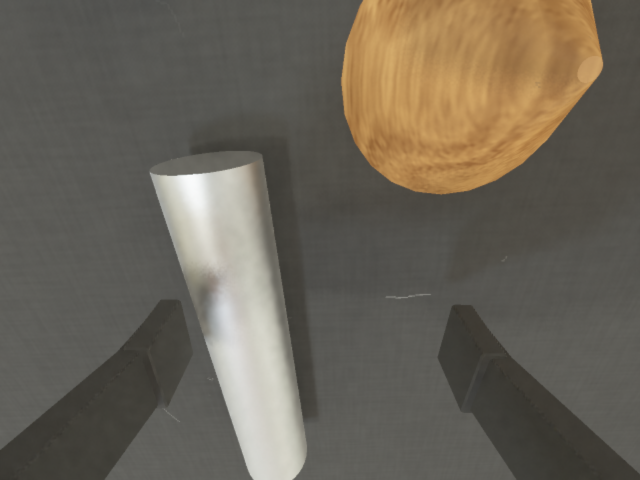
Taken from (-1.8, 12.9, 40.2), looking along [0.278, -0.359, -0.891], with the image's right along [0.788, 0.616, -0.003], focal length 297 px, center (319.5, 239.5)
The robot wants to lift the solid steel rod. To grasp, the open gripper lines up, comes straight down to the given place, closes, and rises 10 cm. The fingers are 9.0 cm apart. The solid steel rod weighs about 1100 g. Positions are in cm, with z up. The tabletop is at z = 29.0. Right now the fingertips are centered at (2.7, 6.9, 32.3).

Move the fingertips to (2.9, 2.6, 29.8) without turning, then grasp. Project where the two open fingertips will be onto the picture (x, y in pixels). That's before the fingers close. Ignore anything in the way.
(172, 344) and (359, 347)

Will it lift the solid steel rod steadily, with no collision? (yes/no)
yes

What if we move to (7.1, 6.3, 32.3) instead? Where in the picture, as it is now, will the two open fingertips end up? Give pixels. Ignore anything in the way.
(279, 387) and (504, 391)

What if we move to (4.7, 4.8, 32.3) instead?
(207, 382) and (435, 386)

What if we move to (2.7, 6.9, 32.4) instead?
(187, 328) and (444, 333)
